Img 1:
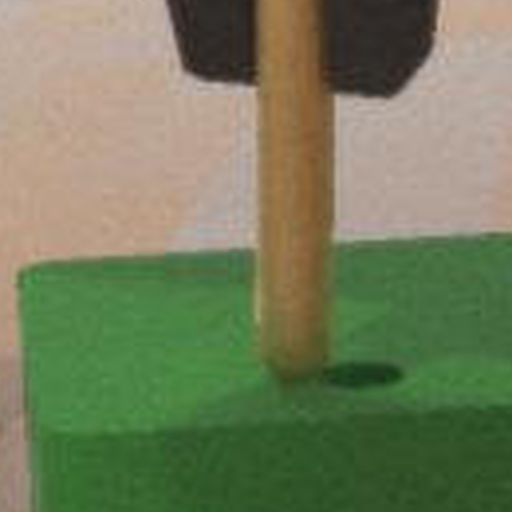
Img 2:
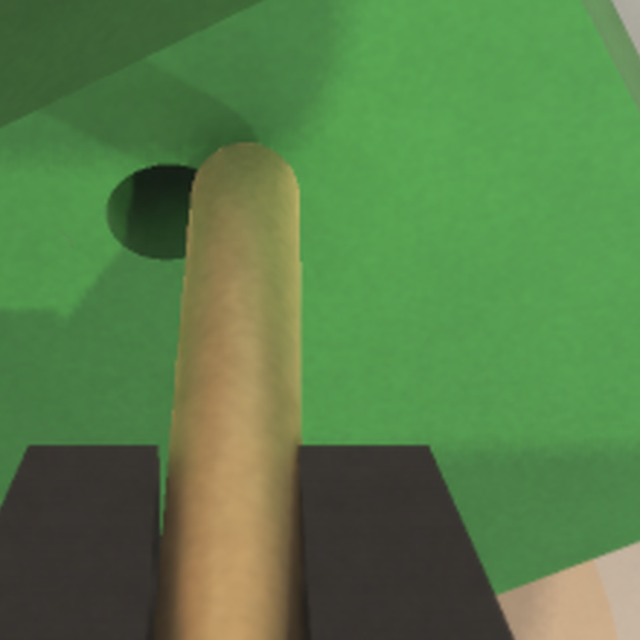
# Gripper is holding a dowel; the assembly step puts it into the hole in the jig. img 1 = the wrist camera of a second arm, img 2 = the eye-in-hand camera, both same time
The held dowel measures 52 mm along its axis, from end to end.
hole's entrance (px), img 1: (361, 375)
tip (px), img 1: (294, 380)
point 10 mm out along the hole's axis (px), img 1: (359, 270)
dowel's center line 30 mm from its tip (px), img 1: (295, 66)
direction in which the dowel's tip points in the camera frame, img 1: [-0.01, 0.90, 0.43]
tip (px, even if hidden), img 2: (246, 168)
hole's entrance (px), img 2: (168, 213)
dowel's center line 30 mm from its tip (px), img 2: (234, 486)
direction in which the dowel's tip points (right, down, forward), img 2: [0.03, -0.51, 0.86]
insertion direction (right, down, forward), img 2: [-0.05, -0.60, 0.80]
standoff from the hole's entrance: 0 mm
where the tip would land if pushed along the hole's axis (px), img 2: (246, 166)
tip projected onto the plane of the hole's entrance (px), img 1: (294, 382)
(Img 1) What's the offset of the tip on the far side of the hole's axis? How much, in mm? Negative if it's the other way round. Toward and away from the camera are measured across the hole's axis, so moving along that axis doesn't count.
-2
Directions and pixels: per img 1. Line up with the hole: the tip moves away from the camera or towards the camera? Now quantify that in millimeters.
away, 2 mm
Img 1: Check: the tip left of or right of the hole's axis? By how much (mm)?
left, 6 mm
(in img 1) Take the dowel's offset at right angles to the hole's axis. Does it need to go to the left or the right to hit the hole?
right
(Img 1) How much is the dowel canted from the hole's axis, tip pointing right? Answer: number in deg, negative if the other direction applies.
-2
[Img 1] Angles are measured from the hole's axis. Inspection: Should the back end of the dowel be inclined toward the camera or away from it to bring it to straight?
The back end should be inclined 7° away from the camera.
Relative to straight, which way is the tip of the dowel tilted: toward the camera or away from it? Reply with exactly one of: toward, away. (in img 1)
away
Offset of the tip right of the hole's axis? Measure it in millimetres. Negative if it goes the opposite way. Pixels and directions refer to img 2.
5
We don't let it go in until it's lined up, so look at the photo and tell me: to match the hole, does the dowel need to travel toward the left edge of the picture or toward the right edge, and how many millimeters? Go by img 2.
Toward the left edge, 5 mm
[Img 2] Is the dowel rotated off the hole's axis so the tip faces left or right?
right
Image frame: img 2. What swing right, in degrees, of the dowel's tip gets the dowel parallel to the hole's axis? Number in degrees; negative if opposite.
-4
